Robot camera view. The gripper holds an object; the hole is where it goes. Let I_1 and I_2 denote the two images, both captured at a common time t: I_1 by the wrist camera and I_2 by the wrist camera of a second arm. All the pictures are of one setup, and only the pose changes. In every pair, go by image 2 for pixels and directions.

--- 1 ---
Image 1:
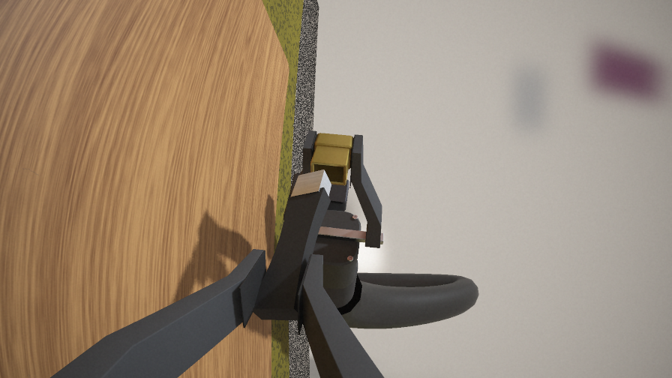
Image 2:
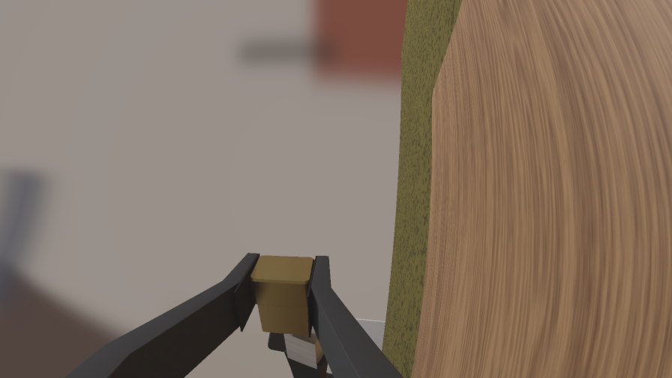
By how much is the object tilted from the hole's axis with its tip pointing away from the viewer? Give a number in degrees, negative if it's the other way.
-2
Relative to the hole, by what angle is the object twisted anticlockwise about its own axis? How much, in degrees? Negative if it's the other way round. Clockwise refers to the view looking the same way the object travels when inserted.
22
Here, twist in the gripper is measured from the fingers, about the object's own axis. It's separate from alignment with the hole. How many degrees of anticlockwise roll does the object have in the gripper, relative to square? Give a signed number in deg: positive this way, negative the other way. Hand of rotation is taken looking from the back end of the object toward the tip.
22
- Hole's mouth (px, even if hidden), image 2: (288, 322)
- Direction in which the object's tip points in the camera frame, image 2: [0.00, -0.93, -0.35]

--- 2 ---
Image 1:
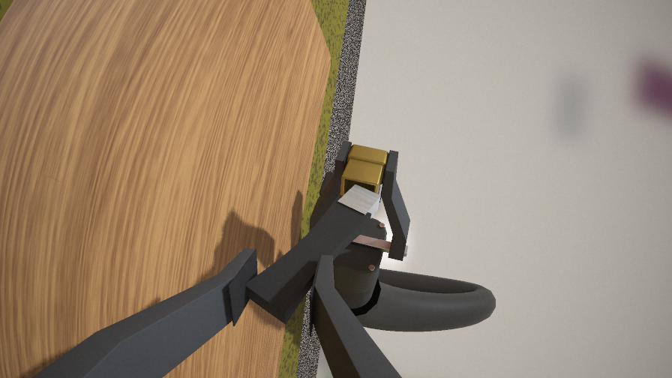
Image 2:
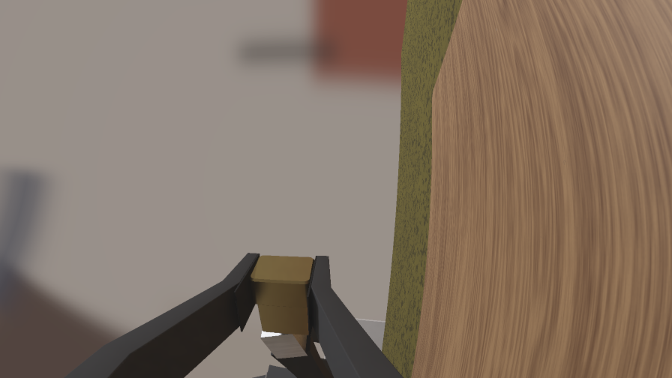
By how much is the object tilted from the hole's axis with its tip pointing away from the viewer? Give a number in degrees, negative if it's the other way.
-4
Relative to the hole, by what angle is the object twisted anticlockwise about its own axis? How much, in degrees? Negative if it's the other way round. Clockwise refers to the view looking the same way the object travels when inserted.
0
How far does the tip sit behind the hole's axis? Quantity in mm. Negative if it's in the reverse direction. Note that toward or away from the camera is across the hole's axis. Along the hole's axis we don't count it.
1.9
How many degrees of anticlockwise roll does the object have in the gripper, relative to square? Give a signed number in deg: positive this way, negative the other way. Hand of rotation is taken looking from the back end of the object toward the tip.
-4
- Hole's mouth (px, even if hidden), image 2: (288, 322)
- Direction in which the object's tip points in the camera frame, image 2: [-0.29, -0.85, -0.43]

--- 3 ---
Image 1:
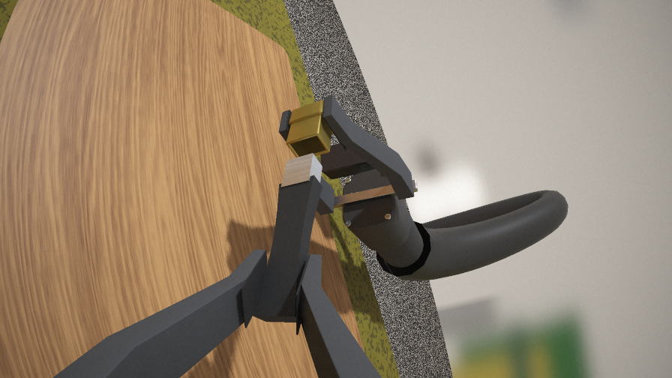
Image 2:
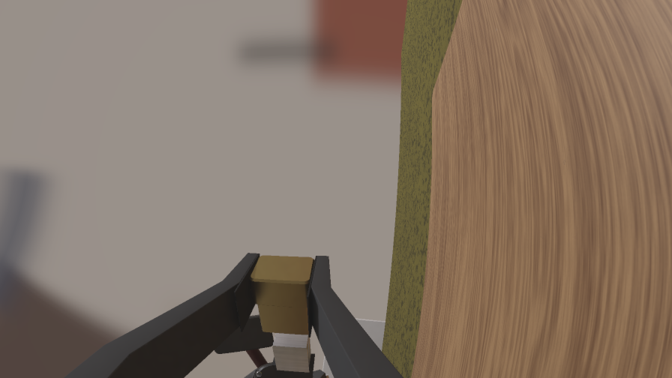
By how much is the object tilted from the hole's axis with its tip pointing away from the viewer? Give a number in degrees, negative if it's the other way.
0
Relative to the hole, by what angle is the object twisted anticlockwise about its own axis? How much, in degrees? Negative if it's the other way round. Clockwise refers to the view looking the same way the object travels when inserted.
0
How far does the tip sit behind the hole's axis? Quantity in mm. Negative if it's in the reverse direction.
0.1
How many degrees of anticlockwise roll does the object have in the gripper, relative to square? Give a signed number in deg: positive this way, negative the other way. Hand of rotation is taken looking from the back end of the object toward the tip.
25
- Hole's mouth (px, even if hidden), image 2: (288, 322)
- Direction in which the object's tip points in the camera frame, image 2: [0.00, -0.95, -0.32]

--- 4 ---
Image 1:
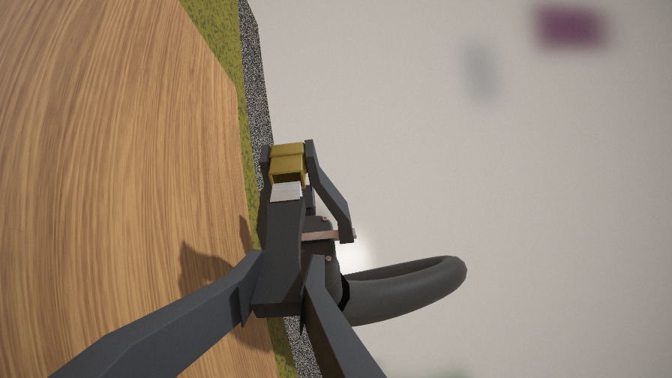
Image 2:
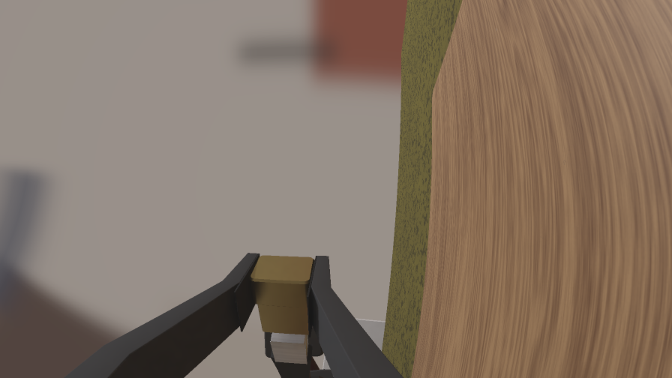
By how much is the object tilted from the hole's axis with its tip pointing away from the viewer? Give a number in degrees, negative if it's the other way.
-9
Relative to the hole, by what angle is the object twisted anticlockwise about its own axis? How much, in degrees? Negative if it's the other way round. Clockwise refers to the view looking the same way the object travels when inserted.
-1
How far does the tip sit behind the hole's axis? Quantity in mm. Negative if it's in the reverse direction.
2.0
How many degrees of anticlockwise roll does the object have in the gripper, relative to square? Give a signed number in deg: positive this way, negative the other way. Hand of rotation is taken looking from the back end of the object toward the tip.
6
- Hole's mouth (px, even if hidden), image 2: (288, 322)
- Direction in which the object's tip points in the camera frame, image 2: [0.01, -0.89, -0.46]

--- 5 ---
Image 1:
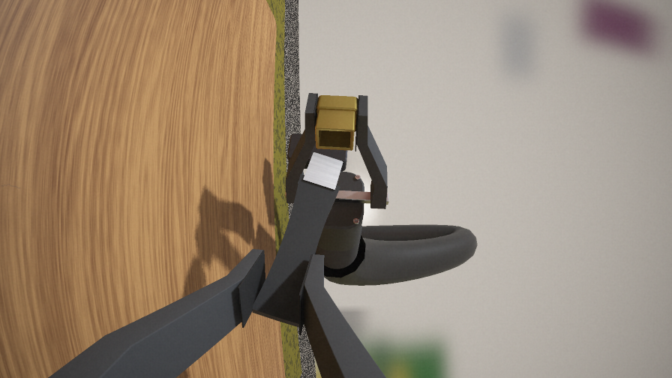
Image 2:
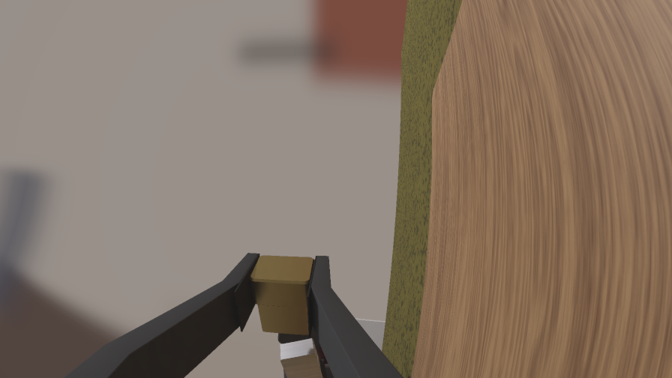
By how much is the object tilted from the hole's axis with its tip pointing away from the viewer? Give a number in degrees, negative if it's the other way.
4
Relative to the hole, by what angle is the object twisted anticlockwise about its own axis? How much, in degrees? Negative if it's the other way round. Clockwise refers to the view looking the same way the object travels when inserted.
-12
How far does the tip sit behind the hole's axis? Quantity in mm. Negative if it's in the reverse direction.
-5.4
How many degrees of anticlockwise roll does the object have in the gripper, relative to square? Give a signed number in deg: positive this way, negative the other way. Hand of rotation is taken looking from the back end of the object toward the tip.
-12
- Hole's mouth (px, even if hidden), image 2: (288, 322)
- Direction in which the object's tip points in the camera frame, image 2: [-0.16, -0.95, -0.28]

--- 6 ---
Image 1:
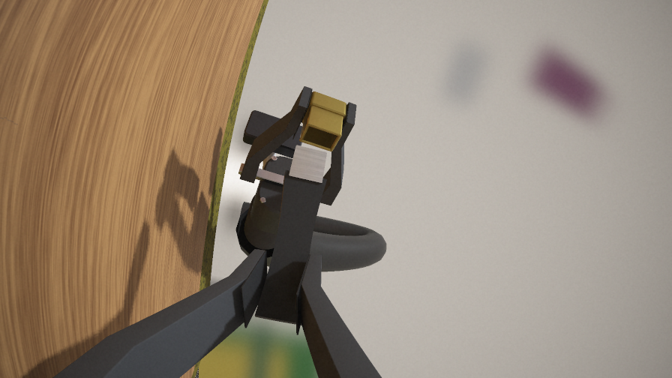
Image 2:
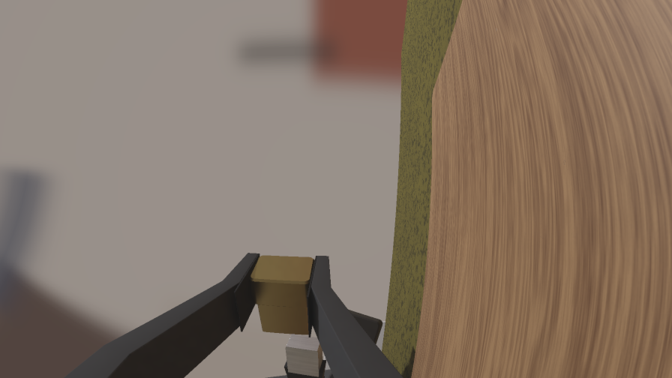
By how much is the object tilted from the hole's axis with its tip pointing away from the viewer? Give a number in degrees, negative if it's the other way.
6
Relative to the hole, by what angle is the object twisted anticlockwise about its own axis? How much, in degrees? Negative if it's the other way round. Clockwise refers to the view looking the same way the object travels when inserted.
7
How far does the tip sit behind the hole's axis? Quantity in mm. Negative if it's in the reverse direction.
4.0
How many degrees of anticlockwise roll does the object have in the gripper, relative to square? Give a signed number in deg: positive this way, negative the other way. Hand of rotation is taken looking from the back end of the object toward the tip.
-14
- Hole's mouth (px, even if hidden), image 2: (288, 322)
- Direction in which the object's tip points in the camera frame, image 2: [0.01, -0.98, -0.22]
